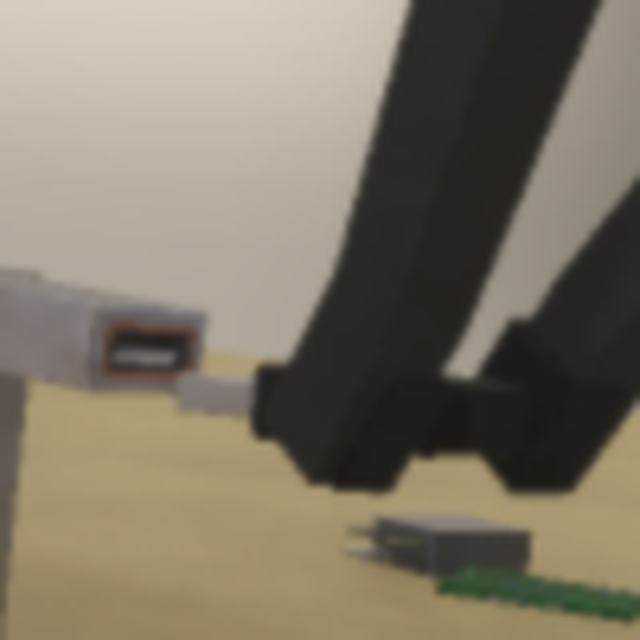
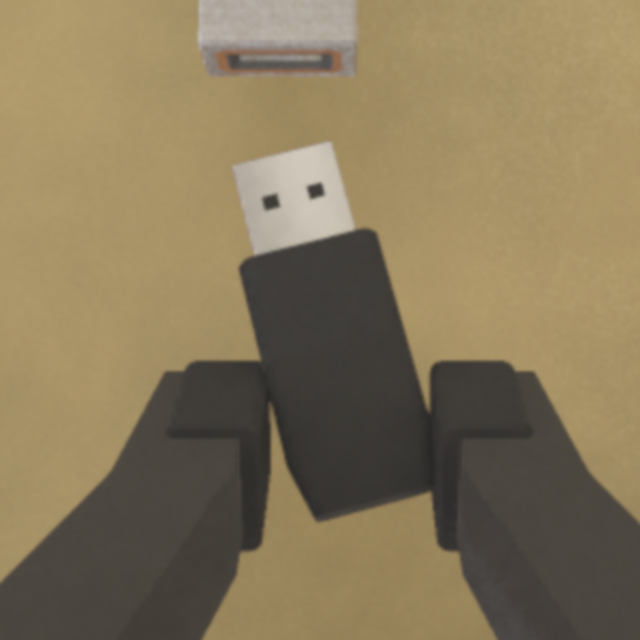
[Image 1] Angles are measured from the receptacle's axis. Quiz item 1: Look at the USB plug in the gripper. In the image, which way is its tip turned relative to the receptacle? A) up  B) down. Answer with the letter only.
B
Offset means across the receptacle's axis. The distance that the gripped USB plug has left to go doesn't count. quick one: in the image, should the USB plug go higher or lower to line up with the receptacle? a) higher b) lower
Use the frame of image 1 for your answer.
a
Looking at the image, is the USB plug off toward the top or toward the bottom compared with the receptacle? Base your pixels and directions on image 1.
It's off toward the bottom of the image.
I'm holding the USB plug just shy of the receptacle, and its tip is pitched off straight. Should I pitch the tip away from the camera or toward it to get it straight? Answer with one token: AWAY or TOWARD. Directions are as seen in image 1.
AWAY
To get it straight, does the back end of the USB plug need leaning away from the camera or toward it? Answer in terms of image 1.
Toward the camera
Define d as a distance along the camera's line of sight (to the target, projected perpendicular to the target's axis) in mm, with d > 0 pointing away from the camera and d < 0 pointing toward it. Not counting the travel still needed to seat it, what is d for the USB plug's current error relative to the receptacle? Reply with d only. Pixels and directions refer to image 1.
0.8
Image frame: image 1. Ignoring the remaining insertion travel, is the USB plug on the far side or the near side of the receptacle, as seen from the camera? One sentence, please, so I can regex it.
It is on the far side.
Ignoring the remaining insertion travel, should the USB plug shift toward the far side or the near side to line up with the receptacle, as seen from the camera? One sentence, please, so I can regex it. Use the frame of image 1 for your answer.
It should shift toward the near side.
